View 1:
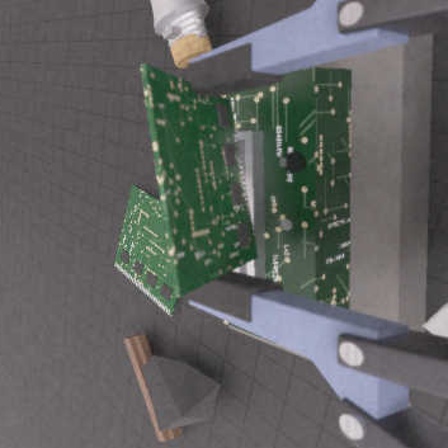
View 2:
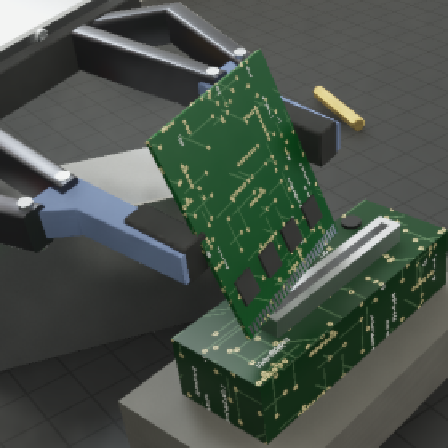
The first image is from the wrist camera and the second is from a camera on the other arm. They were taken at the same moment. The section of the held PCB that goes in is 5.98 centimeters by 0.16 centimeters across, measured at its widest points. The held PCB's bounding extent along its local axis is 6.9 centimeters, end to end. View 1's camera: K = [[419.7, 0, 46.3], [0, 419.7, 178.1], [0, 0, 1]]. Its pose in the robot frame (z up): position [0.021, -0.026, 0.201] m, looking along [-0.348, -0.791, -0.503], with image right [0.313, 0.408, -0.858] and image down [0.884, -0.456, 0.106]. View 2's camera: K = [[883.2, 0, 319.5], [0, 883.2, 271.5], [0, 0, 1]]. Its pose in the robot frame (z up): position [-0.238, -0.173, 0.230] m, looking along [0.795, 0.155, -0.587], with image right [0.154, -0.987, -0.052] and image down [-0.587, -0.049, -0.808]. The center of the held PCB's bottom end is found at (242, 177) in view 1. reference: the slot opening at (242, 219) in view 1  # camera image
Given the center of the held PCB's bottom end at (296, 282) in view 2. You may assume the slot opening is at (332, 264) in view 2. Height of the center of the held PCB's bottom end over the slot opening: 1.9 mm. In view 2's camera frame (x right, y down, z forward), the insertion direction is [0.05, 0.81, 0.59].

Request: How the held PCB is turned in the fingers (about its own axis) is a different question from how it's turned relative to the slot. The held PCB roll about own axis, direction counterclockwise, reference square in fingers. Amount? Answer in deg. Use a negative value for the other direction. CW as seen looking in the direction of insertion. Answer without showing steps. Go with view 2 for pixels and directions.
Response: 9
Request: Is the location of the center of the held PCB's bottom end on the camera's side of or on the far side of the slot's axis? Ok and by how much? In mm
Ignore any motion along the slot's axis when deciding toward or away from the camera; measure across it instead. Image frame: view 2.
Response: camera's side, 11 mm
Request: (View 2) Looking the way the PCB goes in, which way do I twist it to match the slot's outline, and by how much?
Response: Clockwise, 11°
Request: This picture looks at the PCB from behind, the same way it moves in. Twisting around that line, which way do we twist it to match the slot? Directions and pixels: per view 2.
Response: Clockwise.
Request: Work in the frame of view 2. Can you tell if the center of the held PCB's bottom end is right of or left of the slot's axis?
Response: left
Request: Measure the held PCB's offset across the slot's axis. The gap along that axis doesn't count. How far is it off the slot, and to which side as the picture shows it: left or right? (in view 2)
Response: 12 mm to the left
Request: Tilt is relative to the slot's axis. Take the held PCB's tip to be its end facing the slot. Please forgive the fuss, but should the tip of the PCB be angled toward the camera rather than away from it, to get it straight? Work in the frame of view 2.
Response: No
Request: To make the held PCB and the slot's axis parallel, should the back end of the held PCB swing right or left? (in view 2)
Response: right
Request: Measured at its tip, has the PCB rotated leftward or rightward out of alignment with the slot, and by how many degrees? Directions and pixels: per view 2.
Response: Rightward, 18°
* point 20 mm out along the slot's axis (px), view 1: (207, 227)
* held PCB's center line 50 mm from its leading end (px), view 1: (189, 177)
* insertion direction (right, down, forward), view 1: [0.86, -0.11, 0.50]
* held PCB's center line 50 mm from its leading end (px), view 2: (233, 148)
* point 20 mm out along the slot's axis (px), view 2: (329, 214)
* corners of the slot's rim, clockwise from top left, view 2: (267, 309), (381, 222), (389, 225), (275, 313)
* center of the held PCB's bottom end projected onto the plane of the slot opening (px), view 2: (296, 286)
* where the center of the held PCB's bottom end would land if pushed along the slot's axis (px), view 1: (245, 177)
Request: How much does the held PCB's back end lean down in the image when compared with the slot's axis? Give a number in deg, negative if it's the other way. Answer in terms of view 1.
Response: -2
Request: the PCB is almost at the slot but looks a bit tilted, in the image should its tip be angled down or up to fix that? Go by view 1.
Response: its tip should be angled up.
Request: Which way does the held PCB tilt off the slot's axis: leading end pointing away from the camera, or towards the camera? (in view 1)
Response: away
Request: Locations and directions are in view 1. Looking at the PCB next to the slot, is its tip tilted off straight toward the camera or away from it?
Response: Its tip is tilted off away from the camera.
